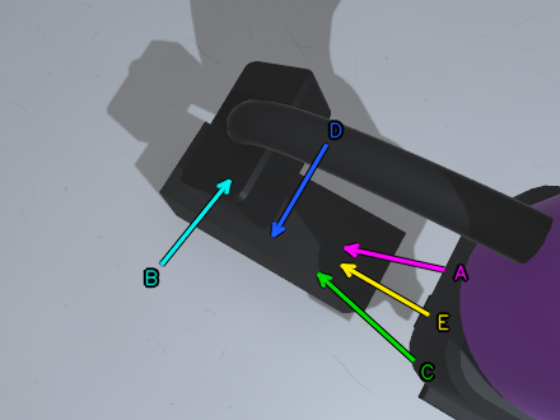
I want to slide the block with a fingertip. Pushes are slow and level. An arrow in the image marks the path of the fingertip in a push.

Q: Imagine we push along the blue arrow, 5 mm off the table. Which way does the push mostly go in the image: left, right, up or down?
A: down

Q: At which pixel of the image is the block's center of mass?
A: (278, 223)

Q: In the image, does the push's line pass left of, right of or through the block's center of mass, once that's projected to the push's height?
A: Through it

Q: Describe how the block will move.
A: It slides along with almost no turn.
